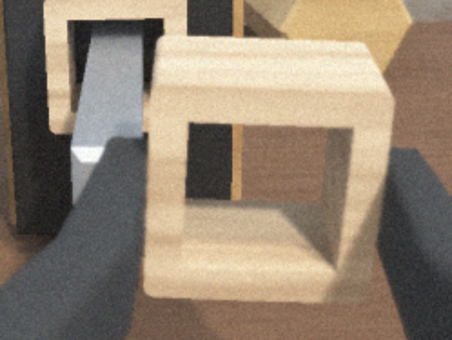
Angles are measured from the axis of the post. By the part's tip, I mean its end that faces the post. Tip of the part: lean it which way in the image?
Left

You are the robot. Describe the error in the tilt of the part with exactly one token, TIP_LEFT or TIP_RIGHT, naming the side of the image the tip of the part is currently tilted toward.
TIP_RIGHT

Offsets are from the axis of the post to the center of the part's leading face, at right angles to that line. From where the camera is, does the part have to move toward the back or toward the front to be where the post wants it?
back

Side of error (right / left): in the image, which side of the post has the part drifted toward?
Right

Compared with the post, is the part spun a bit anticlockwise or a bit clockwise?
clockwise

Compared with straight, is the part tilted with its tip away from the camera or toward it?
It's tilted with its tip toward the camera.
